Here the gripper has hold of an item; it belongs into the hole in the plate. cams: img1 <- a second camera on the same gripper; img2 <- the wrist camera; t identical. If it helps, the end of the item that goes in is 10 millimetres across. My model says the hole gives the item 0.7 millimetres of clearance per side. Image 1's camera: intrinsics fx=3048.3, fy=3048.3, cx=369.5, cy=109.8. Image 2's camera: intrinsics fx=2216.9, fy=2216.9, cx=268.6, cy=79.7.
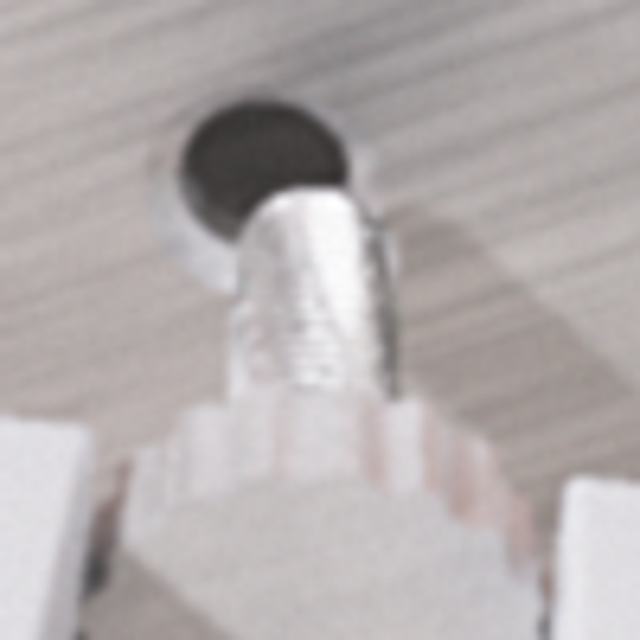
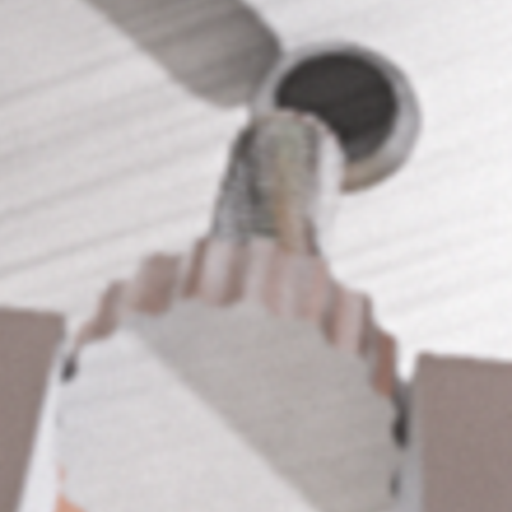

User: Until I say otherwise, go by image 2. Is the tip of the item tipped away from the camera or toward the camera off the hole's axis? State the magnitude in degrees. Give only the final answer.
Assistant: 0°
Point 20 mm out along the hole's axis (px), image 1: [235, 355]

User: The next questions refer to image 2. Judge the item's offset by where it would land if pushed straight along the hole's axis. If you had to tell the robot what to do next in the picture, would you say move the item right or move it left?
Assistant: I'd say move it right.

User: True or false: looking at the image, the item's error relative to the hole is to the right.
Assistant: False
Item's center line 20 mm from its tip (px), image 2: [259, 286]
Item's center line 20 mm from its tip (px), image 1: [315, 437]
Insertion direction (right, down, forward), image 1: [0.05, -0.45, 0.89]
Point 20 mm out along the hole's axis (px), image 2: [329, 237]
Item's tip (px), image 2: [285, 161]

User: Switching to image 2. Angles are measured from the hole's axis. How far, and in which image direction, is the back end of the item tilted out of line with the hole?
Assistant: 3° to the left
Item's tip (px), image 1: [317, 258]
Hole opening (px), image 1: [262, 192]
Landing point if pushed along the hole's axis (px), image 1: [324, 196]
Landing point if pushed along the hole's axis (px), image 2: [288, 117]
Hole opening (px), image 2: [334, 119]

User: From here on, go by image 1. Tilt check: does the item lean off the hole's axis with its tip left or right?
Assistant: Left

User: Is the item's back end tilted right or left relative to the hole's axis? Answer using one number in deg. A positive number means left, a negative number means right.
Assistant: -3
